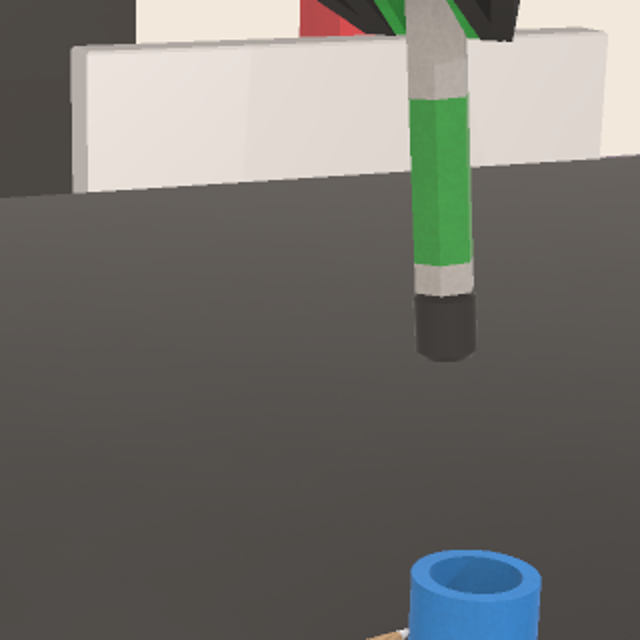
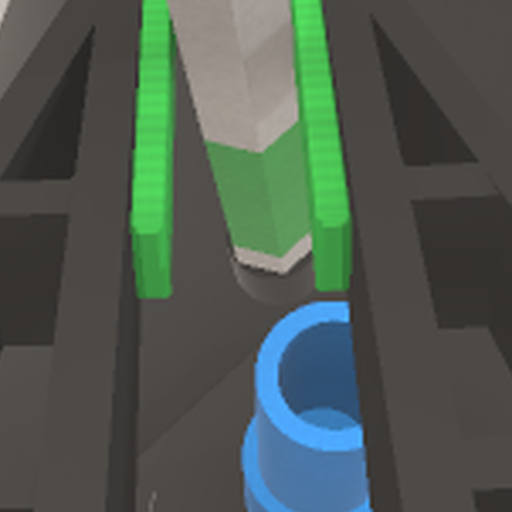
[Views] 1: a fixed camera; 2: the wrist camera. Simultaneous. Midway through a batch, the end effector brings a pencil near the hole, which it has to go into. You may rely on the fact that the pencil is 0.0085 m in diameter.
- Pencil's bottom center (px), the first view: (446, 355)
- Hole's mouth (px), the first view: (475, 574)
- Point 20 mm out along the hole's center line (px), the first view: (483, 437)
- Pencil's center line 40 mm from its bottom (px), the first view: (437, 58)
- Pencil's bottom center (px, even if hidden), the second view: (280, 265)
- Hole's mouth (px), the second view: (334, 375)
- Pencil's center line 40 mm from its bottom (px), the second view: (241, 72)
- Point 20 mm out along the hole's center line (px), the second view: (343, 319)
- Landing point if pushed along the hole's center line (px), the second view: (277, 356)
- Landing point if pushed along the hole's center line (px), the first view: (437, 560)
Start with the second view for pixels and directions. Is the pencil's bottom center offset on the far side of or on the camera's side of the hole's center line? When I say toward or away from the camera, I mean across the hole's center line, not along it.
Far side
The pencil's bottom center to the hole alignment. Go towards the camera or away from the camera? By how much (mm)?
Towards, 1.6 mm
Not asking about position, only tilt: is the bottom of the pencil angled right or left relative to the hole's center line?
Right
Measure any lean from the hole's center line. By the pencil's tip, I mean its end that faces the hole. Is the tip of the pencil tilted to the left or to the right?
The tip is tilted to the right.
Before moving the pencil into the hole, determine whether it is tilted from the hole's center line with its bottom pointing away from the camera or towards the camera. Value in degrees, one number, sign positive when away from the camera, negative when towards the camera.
1
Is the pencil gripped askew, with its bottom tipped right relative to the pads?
Yes
